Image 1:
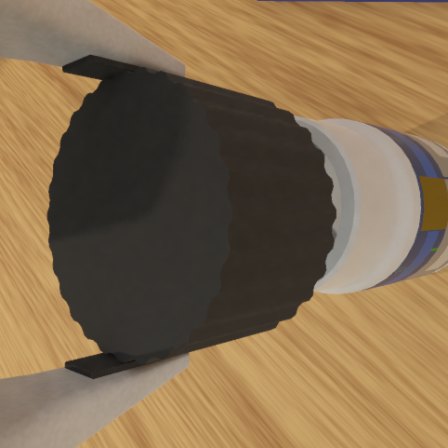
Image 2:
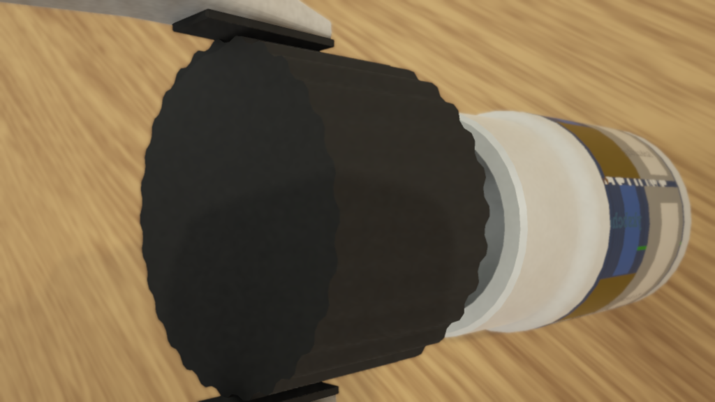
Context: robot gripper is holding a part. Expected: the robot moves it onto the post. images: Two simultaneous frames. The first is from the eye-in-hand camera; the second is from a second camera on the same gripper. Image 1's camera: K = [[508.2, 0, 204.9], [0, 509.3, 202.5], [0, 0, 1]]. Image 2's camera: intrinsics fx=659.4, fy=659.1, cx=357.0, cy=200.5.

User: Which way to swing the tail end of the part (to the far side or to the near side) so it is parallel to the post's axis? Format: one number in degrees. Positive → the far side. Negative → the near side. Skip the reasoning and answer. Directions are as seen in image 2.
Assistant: -1

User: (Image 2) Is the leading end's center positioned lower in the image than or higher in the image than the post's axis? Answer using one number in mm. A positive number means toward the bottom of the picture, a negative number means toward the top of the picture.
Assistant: -2

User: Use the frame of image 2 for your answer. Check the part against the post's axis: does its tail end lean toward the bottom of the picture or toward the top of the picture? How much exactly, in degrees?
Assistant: down, 1°

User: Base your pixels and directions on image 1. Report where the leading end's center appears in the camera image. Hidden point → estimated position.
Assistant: [230, 215]

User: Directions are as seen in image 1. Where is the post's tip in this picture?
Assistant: [274, 205]

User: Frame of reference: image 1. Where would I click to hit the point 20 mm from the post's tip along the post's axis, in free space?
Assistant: [203, 205]

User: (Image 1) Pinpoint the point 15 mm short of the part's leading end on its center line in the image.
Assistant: [168, 214]

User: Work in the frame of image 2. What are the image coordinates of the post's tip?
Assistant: [424, 223]

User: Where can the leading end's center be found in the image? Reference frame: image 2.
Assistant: [366, 213]

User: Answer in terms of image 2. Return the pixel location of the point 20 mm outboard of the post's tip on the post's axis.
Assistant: [329, 227]

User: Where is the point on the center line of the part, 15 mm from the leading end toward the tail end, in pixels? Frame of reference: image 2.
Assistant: [282, 216]

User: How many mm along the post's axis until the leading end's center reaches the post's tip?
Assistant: 13 mm

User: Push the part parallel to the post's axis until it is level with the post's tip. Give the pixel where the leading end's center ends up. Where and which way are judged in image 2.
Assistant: [425, 212]

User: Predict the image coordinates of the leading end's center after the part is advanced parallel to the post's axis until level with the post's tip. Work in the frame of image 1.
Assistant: [274, 214]
